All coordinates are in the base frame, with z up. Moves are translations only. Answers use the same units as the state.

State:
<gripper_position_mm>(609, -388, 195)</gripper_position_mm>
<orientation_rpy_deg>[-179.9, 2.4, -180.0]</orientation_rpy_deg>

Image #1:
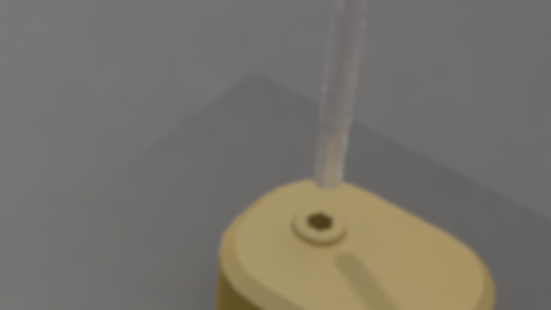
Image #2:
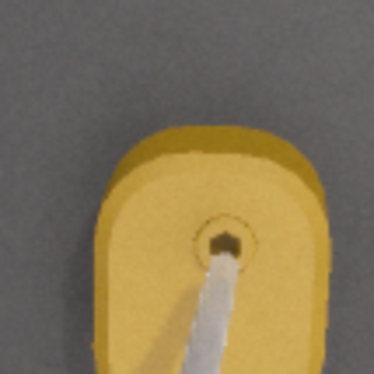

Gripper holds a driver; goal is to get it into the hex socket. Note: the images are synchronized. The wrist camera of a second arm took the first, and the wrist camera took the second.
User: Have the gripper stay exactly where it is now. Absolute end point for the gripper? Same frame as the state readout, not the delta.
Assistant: (609, -388, 195)
